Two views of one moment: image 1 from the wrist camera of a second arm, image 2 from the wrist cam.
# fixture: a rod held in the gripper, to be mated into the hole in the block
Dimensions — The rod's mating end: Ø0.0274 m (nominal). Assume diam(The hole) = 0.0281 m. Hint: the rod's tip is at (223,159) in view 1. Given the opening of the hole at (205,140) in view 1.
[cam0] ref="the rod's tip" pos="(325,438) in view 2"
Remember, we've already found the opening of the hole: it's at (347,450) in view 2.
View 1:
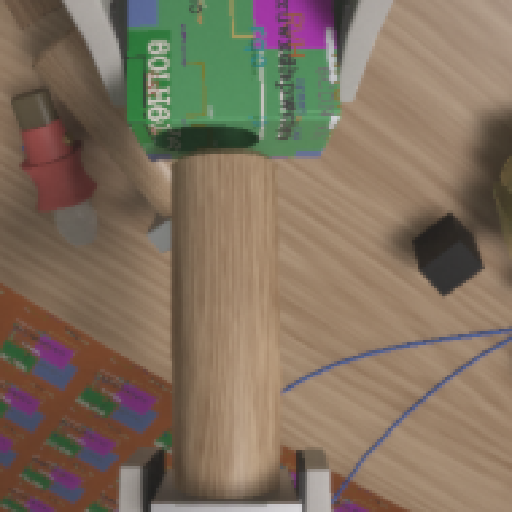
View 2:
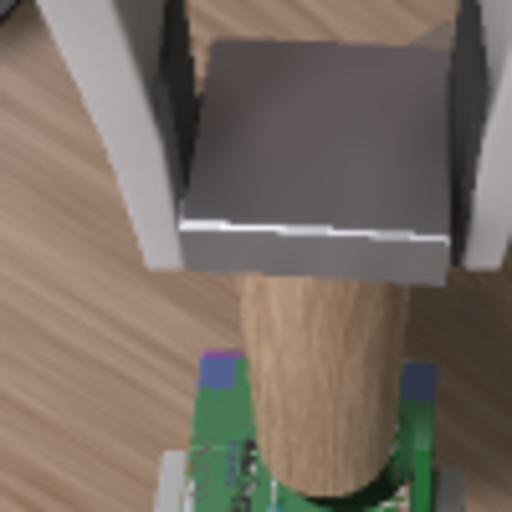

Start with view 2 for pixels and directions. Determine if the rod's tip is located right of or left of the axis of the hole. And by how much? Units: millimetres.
4.5 mm left
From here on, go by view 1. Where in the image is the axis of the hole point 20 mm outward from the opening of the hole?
(206,216)
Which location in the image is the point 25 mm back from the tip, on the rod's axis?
(225,256)
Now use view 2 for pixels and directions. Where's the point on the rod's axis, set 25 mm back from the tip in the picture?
(324,378)
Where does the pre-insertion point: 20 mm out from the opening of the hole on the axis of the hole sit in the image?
(348,403)
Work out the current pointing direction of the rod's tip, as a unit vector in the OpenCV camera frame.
[0.04, 0.35, 0.94]
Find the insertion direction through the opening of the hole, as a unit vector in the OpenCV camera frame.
[0.04, 0.36, 0.93]
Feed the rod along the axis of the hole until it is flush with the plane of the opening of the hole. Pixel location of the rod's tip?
(325,451)
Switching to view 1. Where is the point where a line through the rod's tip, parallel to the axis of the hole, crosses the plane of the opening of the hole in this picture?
(223,139)
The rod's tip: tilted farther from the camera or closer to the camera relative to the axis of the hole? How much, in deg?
1° farther
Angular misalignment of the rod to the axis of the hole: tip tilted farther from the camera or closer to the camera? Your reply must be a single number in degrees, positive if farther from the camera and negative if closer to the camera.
+1
